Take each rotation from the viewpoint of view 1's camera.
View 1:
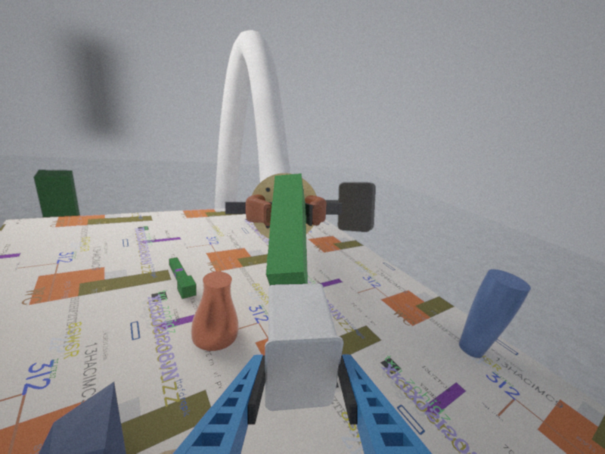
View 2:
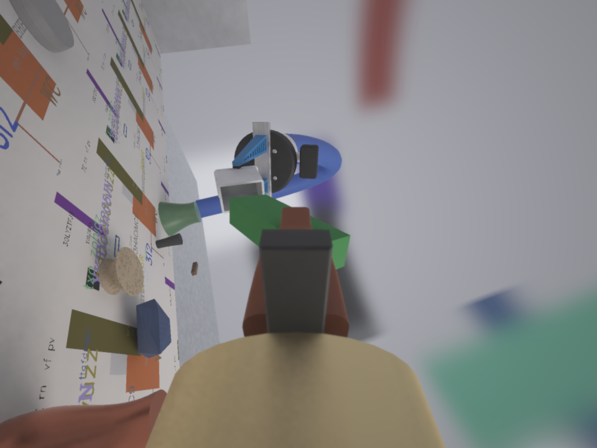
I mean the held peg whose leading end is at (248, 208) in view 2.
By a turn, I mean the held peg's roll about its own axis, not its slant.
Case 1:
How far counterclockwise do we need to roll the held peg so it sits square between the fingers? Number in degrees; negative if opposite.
-11

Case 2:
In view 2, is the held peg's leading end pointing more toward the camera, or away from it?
away

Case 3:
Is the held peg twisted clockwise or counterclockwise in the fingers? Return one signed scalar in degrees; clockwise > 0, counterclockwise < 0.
-11
